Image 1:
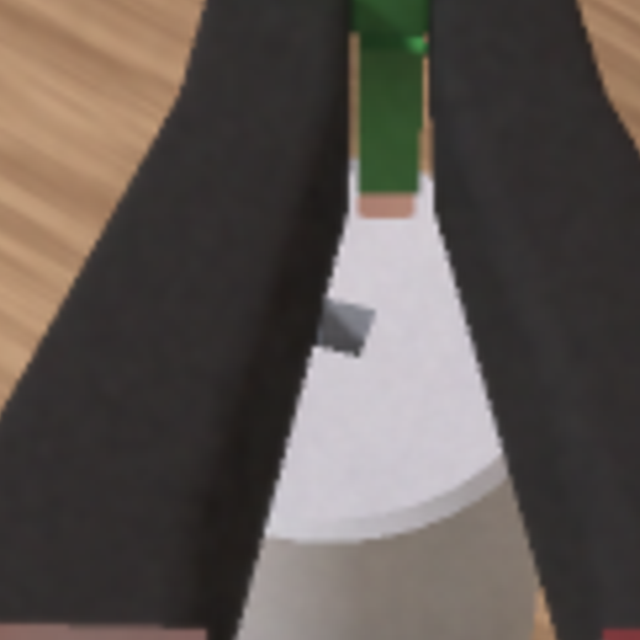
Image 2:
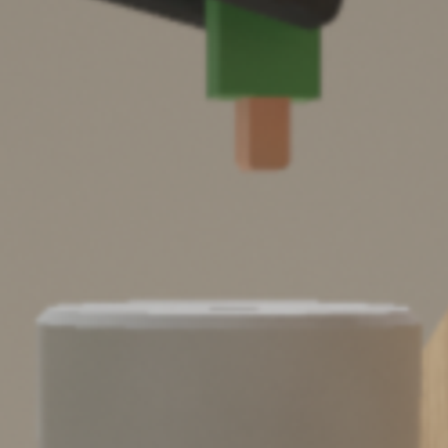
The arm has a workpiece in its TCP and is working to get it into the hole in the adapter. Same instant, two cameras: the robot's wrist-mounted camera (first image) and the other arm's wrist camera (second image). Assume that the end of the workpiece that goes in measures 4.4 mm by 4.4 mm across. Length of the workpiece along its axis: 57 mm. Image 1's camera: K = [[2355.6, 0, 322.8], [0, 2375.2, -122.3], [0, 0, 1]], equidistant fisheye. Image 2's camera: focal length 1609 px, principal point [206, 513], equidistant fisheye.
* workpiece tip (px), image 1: [386, 200]
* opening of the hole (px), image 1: [339, 326]
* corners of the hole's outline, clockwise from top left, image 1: [319, 296], [377, 310], [360, 357], [301, 342]
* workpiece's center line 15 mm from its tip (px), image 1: [389, 69]
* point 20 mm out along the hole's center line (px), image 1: [339, 168]
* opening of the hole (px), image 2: [233, 307]
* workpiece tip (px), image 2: [262, 170]
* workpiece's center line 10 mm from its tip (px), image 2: [262, 71]
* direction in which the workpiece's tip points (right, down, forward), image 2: [0.00, 0.99, 0.16]
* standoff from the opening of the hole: 14 mm
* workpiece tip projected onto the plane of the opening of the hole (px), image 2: [262, 308]
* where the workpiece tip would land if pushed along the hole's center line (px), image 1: [383, 308]

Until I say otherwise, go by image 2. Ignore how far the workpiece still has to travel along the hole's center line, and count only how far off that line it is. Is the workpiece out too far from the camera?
No

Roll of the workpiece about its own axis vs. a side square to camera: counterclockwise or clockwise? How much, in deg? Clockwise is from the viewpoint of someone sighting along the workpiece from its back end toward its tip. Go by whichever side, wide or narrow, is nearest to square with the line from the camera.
Hard to tell from this view: probably between 9.0° counterclockwise and 48.0° counterclockwise. A closer look or another angle would help.

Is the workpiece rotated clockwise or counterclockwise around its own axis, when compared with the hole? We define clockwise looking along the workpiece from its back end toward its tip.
counterclockwise

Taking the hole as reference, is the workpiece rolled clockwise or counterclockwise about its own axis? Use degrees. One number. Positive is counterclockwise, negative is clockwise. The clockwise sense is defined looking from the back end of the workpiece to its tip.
16.0
